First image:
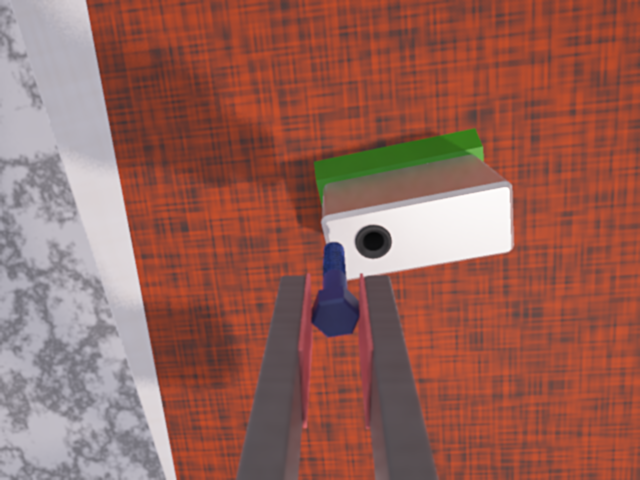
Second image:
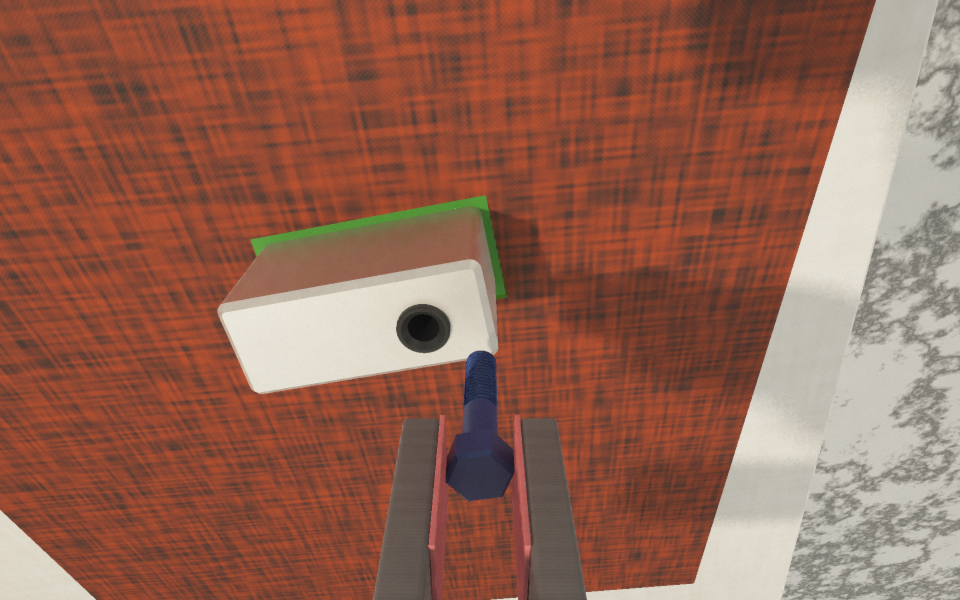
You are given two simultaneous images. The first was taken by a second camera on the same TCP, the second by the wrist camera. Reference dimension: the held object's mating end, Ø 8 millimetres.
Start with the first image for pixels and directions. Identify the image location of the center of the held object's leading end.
(334, 250)

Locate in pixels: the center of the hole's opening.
(373, 243)

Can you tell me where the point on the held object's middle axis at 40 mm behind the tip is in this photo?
(335, 316)

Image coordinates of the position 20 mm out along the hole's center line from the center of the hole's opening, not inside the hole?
(378, 268)

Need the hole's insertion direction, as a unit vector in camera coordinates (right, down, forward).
[0.03, -0.43, 0.90]

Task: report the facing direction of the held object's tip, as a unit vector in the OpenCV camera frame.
[0.02, -0.44, 0.90]

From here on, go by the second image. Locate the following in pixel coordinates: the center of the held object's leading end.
(481, 362)

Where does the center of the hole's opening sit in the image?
(423, 331)

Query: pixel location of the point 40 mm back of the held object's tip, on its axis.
(479, 472)

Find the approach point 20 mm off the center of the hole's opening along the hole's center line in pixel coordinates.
(416, 373)

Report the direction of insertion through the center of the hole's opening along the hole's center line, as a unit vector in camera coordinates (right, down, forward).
[0.00, -0.47, 0.88]

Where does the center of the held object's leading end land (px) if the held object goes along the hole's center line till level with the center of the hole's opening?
(480, 339)

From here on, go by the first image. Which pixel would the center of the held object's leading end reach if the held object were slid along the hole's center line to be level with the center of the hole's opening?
(334, 237)

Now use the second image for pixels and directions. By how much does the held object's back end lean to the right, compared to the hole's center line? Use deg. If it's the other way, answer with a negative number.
-1

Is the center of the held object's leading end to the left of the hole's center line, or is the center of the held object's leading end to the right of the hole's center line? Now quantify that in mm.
Right, 16 mm

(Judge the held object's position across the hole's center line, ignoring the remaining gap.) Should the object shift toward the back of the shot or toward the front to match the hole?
Toward the front

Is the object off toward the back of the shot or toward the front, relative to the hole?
Toward the back

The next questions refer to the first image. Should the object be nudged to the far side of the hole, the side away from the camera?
Yes

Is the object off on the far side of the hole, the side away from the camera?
No

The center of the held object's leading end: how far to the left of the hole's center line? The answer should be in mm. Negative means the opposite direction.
15

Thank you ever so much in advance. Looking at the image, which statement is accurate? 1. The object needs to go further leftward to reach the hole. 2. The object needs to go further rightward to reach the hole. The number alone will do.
2
